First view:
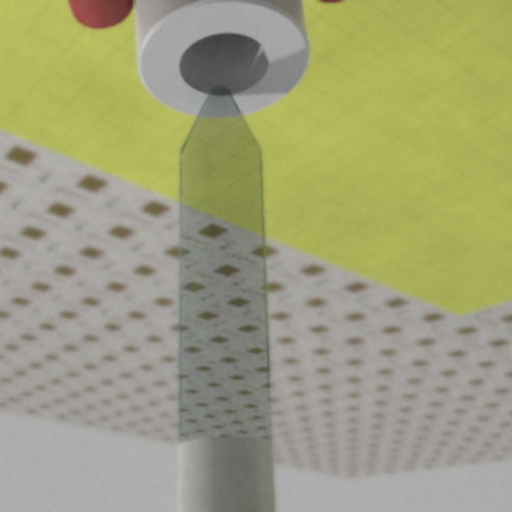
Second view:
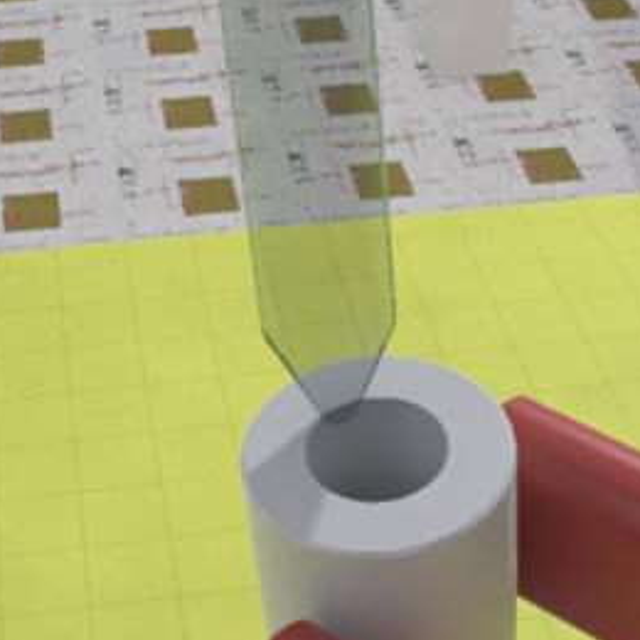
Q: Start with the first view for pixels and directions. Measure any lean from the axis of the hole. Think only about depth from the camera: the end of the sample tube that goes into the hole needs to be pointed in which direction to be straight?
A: Away from the camera

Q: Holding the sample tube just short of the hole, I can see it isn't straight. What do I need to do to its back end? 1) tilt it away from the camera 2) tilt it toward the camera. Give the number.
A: 2

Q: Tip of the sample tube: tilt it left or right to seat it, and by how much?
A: Left by 4°

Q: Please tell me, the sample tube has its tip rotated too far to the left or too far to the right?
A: Too far to the right.

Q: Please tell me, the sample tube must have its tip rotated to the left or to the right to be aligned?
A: To the left.

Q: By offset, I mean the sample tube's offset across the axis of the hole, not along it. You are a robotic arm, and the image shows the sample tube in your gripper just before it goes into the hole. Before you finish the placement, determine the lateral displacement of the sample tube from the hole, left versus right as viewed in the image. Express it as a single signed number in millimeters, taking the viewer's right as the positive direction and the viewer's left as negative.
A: -1.0 mm

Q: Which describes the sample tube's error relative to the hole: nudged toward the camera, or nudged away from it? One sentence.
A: It's nudged away from the camera.
